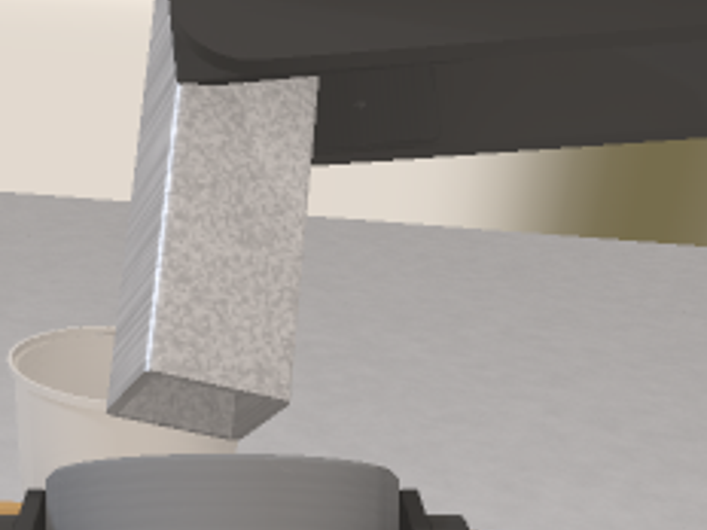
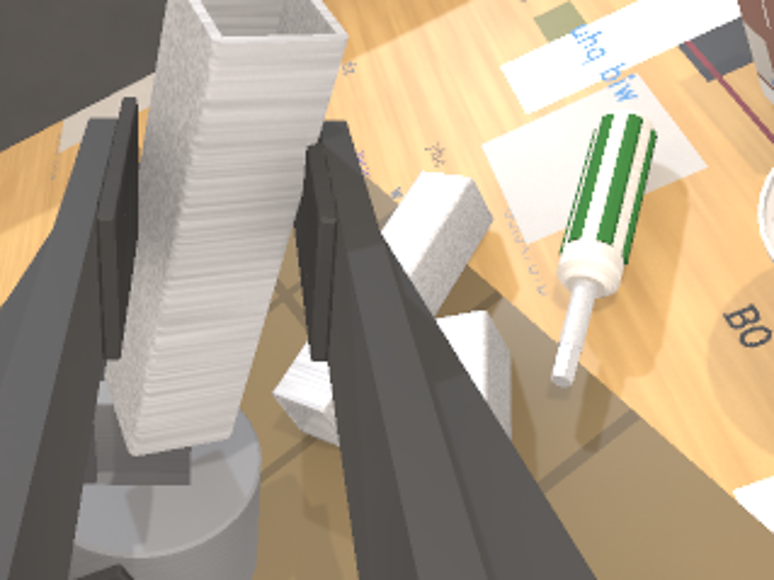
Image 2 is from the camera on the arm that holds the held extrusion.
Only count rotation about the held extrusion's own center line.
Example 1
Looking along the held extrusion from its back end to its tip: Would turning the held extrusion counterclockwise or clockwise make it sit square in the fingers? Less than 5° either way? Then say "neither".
clockwise
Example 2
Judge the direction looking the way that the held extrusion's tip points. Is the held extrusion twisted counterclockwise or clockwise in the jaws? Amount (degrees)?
20° counterclockwise
